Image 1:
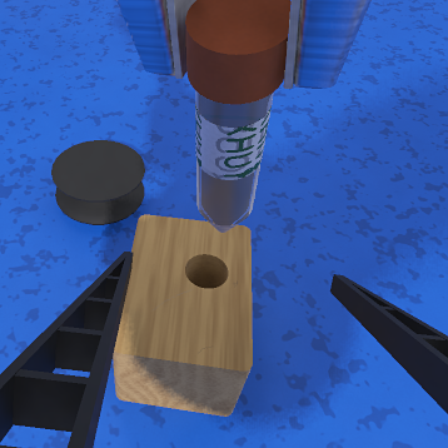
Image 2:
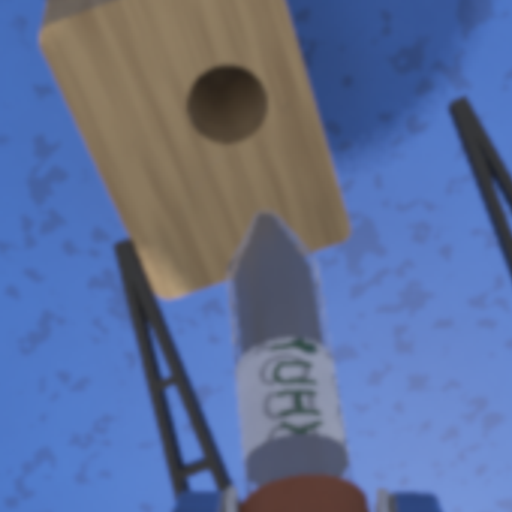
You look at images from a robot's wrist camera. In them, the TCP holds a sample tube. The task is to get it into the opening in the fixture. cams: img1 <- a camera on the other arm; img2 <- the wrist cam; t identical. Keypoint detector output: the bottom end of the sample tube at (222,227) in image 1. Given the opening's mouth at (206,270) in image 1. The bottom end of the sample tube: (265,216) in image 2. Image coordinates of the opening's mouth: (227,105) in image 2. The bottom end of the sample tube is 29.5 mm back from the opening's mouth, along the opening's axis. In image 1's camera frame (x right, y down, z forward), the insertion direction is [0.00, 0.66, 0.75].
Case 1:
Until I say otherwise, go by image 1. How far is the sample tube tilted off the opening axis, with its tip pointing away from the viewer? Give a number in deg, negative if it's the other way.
+14
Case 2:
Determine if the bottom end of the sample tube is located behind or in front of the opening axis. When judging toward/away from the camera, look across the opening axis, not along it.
In front
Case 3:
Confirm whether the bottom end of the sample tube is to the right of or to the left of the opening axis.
Right
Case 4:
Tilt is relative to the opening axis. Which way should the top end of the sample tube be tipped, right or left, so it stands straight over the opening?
It should be tipped right.
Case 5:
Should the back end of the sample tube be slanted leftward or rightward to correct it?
It should be slanted rightward.
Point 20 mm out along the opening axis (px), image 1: (214,230)
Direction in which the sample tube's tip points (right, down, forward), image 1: [0.12, 0.48, 0.87]
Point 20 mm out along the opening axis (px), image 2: (237,153)
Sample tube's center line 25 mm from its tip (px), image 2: (280,335)
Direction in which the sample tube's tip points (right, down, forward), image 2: [-0.09, -0.81, 0.58]
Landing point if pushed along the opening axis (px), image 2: (247,139)
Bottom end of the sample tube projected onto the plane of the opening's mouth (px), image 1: (209,288)
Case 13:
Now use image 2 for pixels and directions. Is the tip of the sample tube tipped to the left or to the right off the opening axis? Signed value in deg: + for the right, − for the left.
+4
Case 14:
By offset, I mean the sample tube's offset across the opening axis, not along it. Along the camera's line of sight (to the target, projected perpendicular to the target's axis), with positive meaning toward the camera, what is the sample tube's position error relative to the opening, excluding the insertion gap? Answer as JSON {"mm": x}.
{"mm": -7.0}
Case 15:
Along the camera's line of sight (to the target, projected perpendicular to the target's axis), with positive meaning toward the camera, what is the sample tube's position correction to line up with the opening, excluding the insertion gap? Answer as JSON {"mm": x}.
{"mm": 7.0}
